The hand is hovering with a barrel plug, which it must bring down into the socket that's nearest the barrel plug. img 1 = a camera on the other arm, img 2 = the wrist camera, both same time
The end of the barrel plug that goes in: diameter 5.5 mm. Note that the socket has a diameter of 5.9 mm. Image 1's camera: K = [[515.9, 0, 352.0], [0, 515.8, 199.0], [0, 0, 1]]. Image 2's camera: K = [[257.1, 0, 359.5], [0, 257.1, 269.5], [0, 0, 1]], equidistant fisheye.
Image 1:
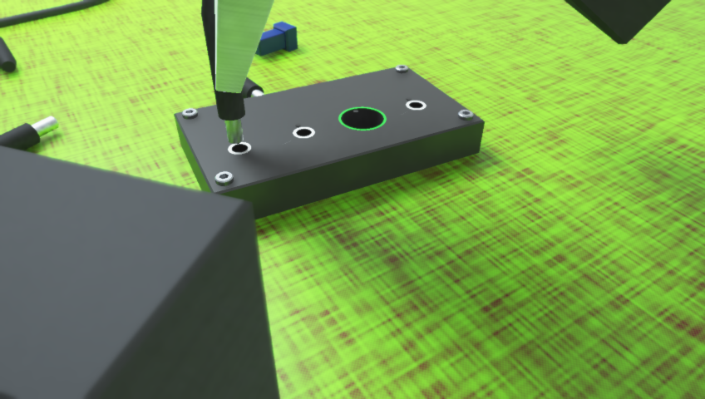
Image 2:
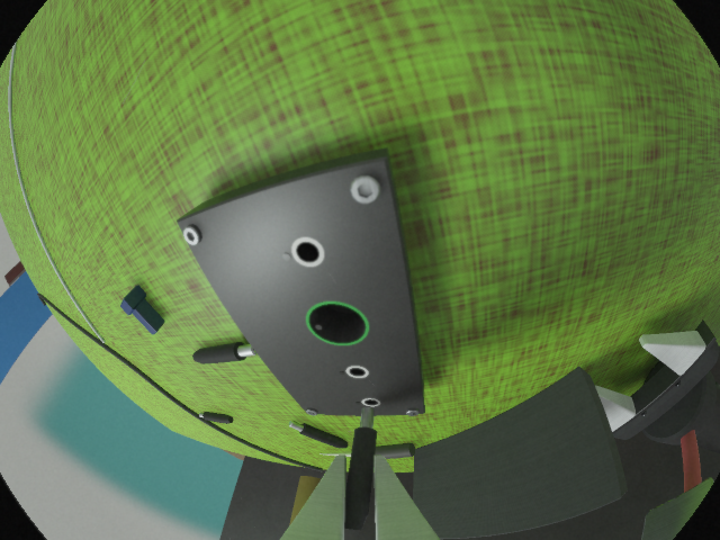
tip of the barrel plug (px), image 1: (236, 141)
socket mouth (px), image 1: (239, 148)
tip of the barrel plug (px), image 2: (368, 408)
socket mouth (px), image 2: (371, 402)
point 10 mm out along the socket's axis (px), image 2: (369, 423)
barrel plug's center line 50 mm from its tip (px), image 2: (353, 522)
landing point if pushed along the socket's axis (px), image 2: (369, 403)
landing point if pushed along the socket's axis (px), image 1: (236, 147)

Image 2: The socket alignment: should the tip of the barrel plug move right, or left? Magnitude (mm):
right, 0.9 mm

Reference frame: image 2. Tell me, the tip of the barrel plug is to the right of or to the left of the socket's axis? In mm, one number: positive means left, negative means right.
0.9

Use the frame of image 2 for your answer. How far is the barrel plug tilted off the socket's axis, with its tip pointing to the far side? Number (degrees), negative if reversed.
0.0

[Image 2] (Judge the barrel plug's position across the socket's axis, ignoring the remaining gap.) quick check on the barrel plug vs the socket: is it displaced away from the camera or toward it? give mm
away from the camera, 0.9 mm

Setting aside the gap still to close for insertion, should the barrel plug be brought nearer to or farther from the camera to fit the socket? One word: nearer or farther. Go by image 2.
nearer

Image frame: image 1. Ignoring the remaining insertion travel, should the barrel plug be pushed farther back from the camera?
No.

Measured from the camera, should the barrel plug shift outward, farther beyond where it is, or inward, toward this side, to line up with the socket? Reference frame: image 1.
Inward
